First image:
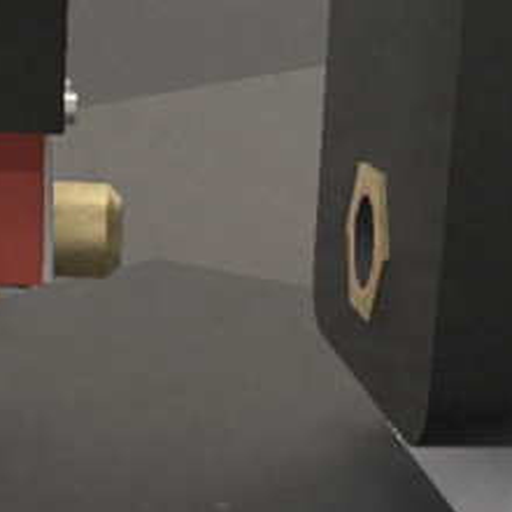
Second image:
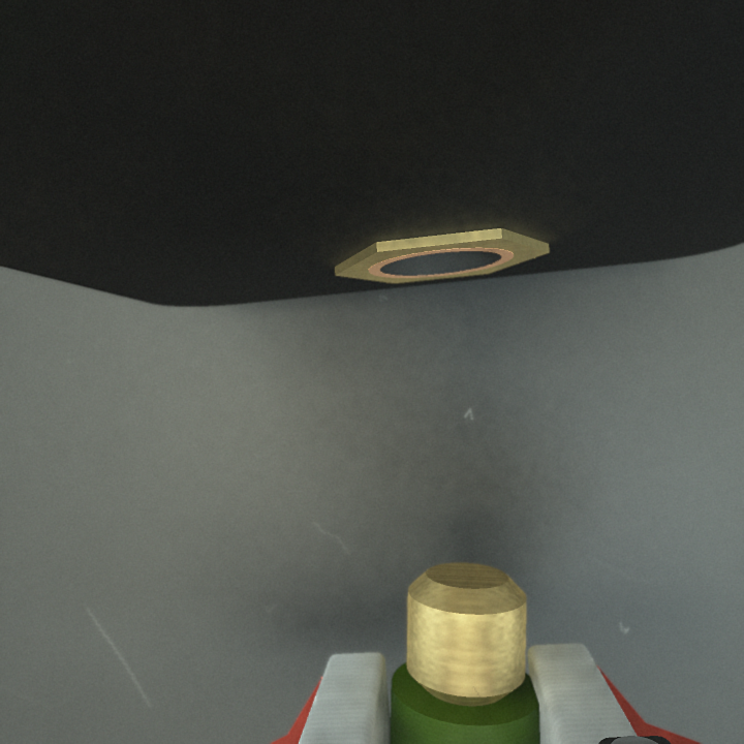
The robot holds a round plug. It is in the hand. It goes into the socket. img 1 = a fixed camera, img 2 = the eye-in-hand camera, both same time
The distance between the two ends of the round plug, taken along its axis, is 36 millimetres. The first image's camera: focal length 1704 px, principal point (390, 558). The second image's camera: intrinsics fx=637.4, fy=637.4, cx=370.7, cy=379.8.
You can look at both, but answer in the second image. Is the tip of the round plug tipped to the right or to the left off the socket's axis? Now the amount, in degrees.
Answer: right, 6.0°

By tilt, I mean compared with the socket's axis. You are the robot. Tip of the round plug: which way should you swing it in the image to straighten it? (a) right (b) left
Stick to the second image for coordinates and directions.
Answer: b
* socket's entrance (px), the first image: (363, 241)
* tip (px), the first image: (121, 232)
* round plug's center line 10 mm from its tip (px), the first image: (57, 229)
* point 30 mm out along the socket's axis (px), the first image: (181, 235)
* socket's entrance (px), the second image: (440, 264)
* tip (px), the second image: (466, 574)
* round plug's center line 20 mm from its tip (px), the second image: (463, 731)
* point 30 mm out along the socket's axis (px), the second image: (460, 499)
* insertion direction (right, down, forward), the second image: [-0.09, -1.00, 0.01]
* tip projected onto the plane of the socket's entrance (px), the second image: (440, 264)
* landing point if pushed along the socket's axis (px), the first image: (364, 240)
